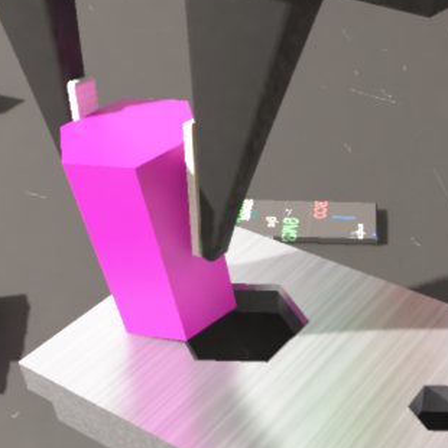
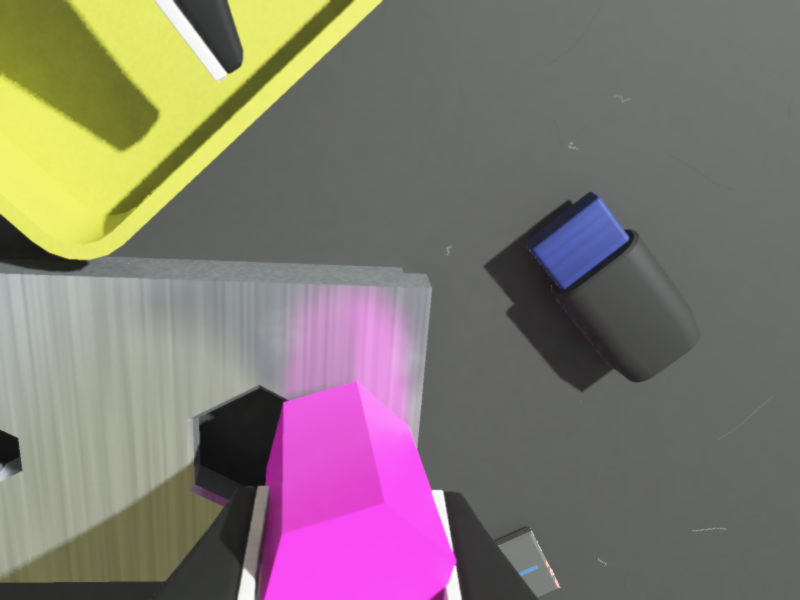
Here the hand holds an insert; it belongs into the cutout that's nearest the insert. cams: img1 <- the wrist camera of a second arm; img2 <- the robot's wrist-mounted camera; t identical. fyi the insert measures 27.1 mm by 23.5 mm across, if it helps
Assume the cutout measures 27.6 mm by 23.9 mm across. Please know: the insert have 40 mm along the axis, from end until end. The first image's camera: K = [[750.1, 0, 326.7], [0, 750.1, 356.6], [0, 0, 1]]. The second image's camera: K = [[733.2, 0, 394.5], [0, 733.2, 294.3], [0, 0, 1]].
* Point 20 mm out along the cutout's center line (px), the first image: (232, 240)
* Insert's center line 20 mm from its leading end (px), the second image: (346, 508)
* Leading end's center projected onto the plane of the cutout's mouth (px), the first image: (178, 304)
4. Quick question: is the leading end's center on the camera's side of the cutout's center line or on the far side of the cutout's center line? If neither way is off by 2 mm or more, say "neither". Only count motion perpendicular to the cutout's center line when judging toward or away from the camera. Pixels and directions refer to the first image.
Far side
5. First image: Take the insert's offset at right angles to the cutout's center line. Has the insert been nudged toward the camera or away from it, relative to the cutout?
Away from it
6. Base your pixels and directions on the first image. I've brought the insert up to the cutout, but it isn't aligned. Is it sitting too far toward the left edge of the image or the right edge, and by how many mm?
The left edge, 12 mm
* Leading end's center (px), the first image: (177, 299)
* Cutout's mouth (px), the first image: (240, 320)
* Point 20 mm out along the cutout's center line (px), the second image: (248, 527)
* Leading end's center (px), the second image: (338, 447)
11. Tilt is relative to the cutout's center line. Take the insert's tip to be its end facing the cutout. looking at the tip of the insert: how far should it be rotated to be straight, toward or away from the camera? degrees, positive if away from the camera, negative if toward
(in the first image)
-2°
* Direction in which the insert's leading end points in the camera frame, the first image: [0.08, 0.70, 0.71]
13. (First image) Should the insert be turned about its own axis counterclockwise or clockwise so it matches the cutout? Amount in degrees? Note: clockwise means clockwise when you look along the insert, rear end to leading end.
12 degrees counterclockwise
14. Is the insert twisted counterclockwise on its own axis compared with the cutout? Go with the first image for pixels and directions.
No
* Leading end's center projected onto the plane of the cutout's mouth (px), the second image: (337, 443)
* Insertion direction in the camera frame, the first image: [0.00, 0.74, 0.67]
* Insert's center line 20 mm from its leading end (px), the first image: (155, 223)
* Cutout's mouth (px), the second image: (258, 456)
